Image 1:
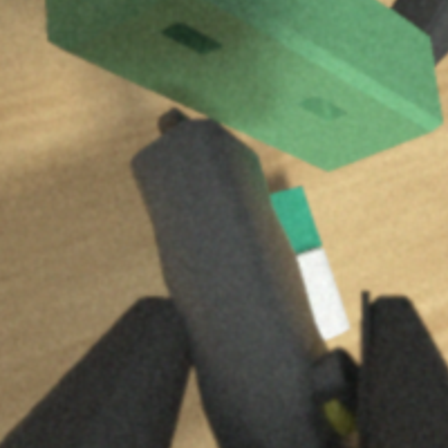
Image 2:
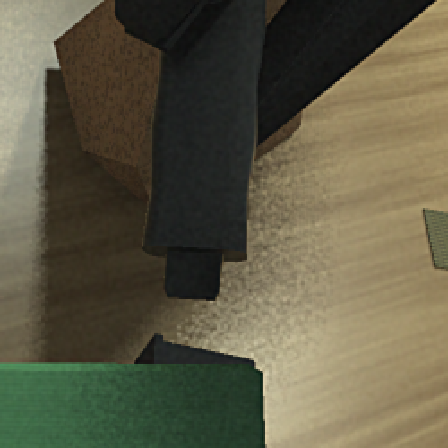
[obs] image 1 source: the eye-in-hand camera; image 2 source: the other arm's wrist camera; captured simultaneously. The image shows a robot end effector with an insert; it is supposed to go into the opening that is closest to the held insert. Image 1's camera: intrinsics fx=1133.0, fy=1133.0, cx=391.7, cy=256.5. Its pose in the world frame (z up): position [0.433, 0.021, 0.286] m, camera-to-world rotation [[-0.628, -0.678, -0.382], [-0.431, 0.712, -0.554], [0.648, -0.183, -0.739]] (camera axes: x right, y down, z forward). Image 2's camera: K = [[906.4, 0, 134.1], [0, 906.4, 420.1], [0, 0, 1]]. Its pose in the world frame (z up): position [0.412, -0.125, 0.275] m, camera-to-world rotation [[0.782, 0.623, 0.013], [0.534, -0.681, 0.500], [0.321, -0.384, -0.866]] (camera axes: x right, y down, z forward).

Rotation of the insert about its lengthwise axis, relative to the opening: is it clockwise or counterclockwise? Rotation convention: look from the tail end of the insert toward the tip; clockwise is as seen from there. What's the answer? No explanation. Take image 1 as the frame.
clockwise
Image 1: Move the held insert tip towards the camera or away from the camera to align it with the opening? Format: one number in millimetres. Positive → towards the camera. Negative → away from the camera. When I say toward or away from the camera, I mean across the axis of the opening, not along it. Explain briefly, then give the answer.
Image 1: tip at (182, 124), opening at (192, 39)
Image 2: tip at (191, 298), opening at (177, 380)
Let g be the gap along the axis, d the offset away from image 1's camera, and s the offset to the right in image 1
s ≈ -1.9 mm
In image 1 it looks 9.4 mm out along the axis: 0.86 g + 0.51 d = 9.4
In image 2 it looks 2.0 mm across the axis (right is positive): -0.81 d - 0.58 s = 2.0
Solving: g = 11.6 mm, d = -1.1 mm
=> -1.1
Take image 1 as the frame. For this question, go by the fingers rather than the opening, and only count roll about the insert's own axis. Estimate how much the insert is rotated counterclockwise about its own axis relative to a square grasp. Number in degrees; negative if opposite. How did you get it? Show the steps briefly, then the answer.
Across its tip, its midline runs from (173, 130) to (191, 118)
Square in the fingers, that would run from (171, 127) to (193, 121)
So it's rolled about 28° counterclockwise
=> 28
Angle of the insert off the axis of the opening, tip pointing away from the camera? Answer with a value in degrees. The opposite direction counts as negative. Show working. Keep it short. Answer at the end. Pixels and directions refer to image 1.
If it were straight, the insert would be seen about 64° from end-on
It's seen about 50° from end-on
Its tail end leans 64 - 50 = 14° towards the camera, so its tip points away from the camera
=> 14
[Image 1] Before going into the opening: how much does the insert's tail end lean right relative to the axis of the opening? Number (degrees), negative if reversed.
11
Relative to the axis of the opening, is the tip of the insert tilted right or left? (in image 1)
left
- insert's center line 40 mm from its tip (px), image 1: (288, 432)
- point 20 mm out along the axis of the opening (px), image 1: (206, 195)
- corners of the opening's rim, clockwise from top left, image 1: (157, 32), (180, 20), (225, 45), (203, 56)
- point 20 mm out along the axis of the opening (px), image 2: (175, 237)
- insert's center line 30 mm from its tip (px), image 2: (209, 69)
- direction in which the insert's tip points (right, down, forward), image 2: [-0.08, 1.00, 0.05]
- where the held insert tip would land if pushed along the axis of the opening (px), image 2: (192, 382)
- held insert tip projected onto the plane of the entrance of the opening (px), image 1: (175, 35)
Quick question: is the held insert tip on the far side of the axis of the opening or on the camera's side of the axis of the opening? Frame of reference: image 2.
far side
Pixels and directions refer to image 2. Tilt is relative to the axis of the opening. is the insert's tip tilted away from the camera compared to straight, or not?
yes
